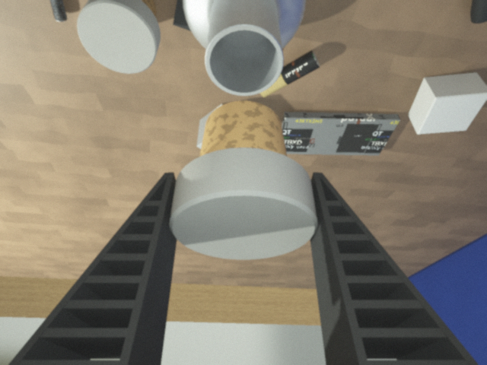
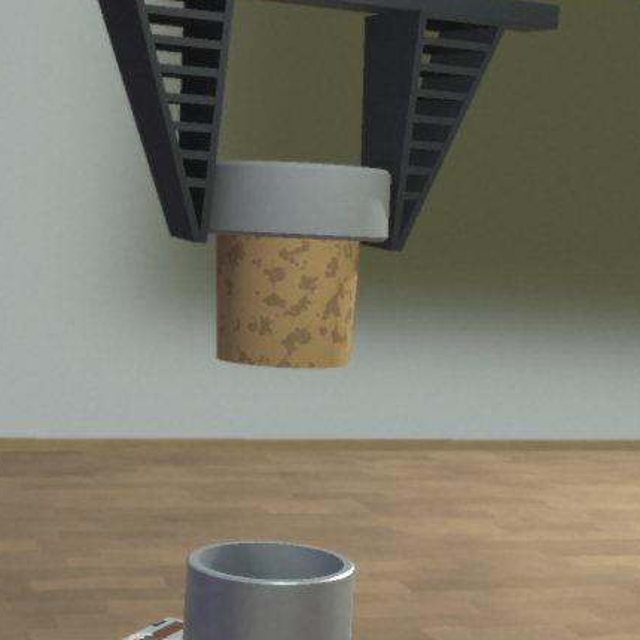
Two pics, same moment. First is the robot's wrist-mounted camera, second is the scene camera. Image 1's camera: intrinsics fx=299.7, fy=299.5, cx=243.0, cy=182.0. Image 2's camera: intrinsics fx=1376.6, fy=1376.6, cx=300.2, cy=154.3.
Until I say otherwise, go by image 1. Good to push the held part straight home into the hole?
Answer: Yes. It's lined up and straight, so push it straight in.
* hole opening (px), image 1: (244, 64)
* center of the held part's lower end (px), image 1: (243, 131)
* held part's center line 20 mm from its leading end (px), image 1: (243, 171)
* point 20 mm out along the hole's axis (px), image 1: (244, 90)
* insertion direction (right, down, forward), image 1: [0.00, -0.81, 0.58]
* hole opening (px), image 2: (270, 560)
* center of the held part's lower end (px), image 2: (282, 360)
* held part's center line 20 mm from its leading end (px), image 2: (286, 272)
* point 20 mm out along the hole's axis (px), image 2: (275, 471)
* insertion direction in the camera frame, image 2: [-0.05, 1.00, -0.05]
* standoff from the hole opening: 45 mm
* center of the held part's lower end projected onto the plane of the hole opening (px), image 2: (272, 560)
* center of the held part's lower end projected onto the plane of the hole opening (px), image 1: (243, 64)
